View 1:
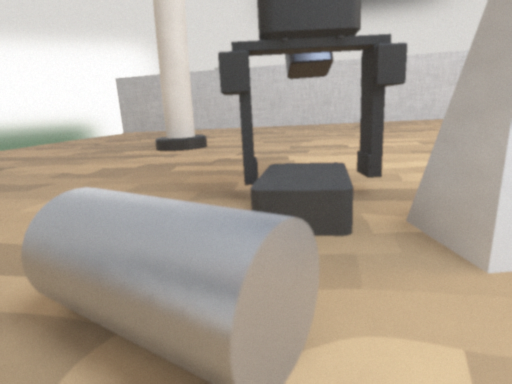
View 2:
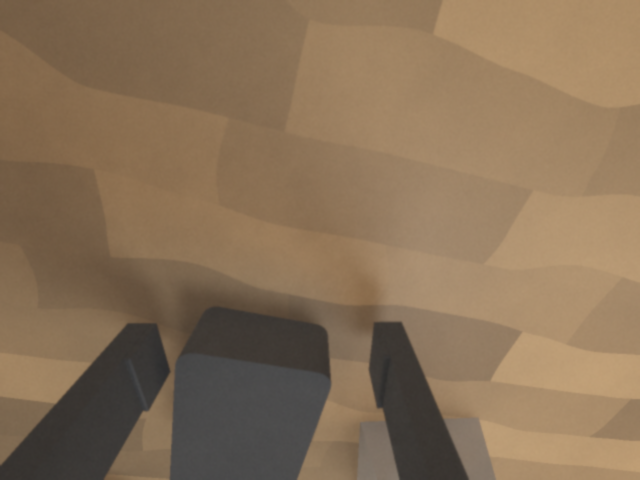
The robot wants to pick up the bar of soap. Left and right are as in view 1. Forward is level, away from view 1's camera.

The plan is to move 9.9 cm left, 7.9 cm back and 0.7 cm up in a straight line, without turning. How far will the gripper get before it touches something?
About 1.9 cm
